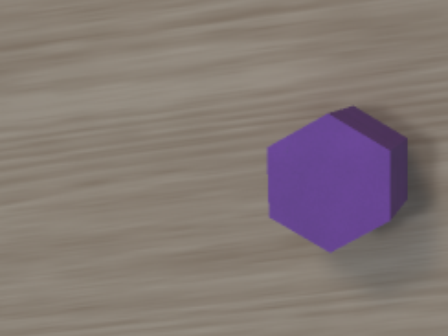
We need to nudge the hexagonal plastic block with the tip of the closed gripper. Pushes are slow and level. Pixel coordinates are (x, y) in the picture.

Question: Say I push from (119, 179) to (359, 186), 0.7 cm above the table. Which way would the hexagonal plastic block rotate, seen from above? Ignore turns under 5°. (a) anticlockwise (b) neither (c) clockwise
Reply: a
